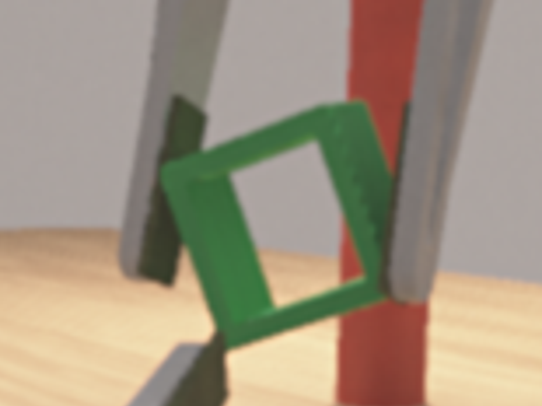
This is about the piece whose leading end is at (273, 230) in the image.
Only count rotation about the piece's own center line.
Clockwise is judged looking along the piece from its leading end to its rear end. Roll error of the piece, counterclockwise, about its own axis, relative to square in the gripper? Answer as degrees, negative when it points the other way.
21

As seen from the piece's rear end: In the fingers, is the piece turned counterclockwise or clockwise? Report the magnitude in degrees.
21° clockwise
